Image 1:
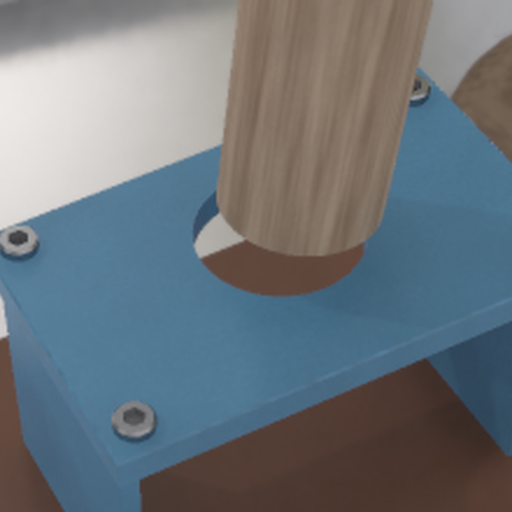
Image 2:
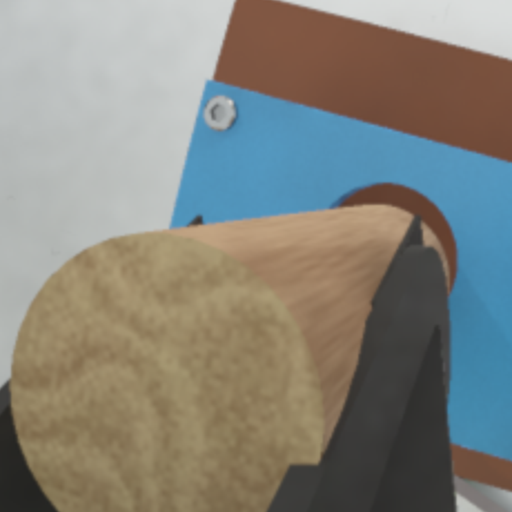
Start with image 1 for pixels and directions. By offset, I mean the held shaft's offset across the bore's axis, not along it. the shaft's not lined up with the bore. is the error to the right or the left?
to the right
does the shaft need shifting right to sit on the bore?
no
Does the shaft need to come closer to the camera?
No.
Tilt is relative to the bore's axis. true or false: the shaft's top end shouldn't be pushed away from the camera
true
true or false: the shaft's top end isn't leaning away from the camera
false
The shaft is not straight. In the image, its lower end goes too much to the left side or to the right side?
left
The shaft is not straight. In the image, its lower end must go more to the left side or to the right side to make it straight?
right
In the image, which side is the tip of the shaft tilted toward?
Left
